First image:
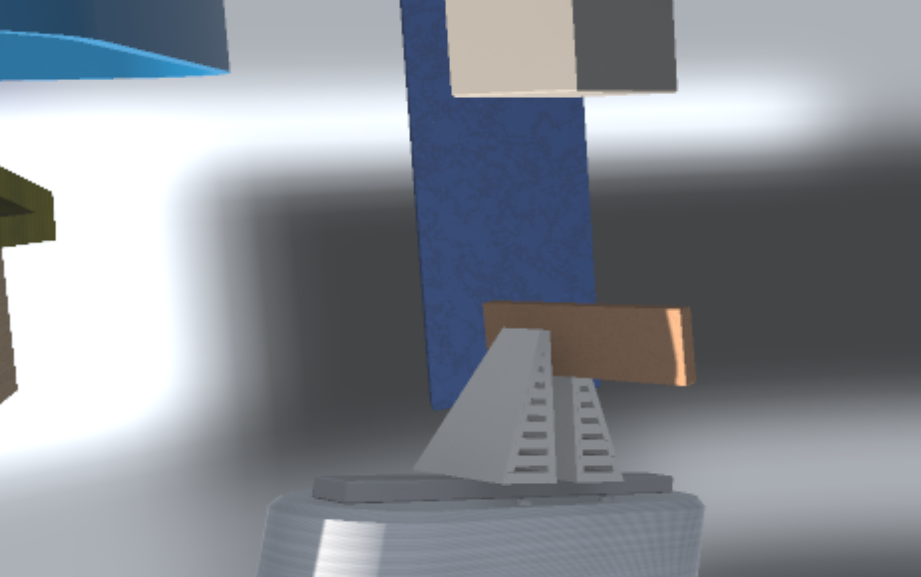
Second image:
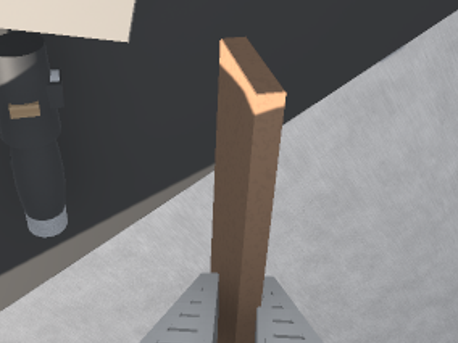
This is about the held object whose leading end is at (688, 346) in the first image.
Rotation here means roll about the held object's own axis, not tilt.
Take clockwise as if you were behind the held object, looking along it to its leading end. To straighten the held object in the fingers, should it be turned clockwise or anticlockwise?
Anticlockwise
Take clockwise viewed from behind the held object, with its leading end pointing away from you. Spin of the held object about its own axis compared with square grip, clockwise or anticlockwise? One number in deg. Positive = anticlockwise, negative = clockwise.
-17
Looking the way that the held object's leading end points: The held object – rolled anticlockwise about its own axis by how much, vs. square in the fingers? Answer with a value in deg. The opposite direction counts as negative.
-17
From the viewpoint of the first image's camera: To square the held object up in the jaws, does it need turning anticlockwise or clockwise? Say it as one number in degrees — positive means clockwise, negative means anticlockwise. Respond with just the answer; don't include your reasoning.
17
